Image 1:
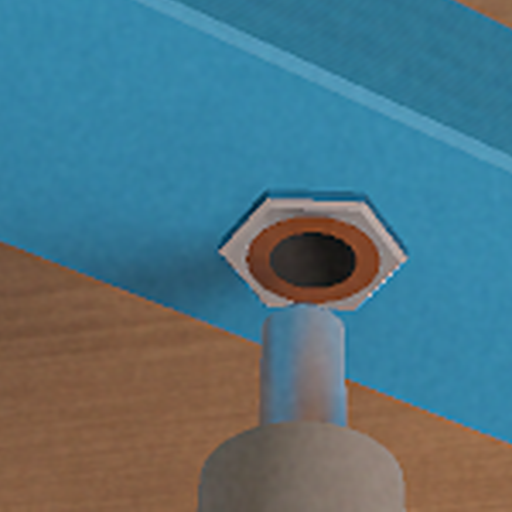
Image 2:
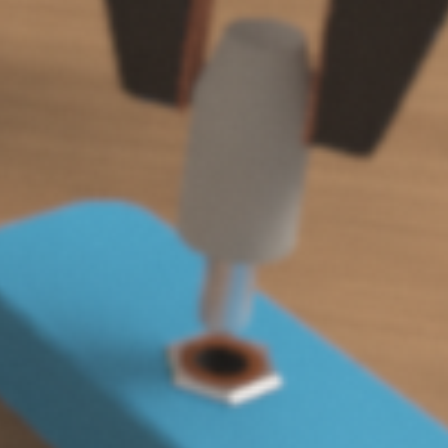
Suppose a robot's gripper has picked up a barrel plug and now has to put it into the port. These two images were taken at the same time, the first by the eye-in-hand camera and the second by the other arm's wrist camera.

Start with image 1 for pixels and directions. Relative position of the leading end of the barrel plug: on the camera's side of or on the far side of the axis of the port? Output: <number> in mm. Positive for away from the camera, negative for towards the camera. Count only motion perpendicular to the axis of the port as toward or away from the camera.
+0.1
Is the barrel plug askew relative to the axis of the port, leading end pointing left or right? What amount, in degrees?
1° left
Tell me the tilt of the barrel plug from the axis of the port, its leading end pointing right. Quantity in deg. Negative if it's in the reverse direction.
-1
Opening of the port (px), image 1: (313,260)
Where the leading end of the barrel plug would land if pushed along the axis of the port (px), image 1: (304,260)
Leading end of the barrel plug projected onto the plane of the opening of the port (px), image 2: (216,360)
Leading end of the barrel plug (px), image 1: (302,320)
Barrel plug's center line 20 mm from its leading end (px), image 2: (246,156)
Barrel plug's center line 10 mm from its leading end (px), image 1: (301,468)
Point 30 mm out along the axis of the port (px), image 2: (252,110)
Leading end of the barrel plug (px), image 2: (220,324)
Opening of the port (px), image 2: (221,361)
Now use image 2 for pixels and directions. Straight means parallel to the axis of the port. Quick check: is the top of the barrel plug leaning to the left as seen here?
No.
